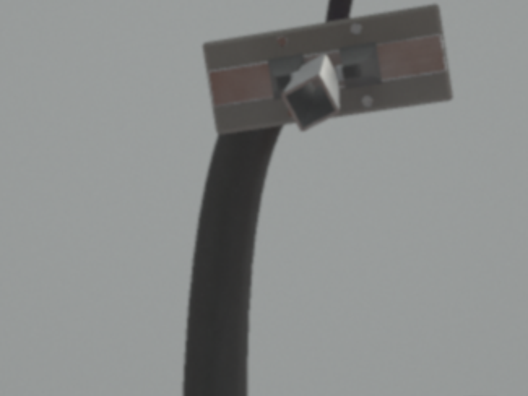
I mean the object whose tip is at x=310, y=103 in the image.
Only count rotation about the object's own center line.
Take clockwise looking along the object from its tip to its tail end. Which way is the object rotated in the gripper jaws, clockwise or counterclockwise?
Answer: Counterclockwise
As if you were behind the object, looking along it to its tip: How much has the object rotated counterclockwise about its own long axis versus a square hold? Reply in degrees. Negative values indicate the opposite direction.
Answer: -19
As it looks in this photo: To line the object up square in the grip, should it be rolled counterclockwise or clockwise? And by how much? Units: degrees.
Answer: 19° clockwise
